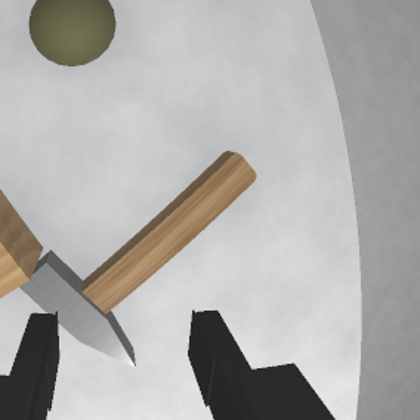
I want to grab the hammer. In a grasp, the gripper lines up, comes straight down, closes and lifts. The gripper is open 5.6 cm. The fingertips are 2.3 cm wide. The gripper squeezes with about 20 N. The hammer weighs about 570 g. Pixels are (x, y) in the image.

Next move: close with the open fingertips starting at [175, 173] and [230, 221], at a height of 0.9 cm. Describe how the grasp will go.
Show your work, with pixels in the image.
Way in: clear.
The fingers overlap it by 1.2 cm from their tips.
Width at the pads: 2.7 cm
Once gripped, the pads press on it about 5° from head-on.
Weight: about 570 g
Center of mass: [84, 301], 11.6 cm horizontally from the middle of where it's gripped
That's more twist than the pads can resist.
Answer: It swings in the fingers, since they grip too far from its center of mass.
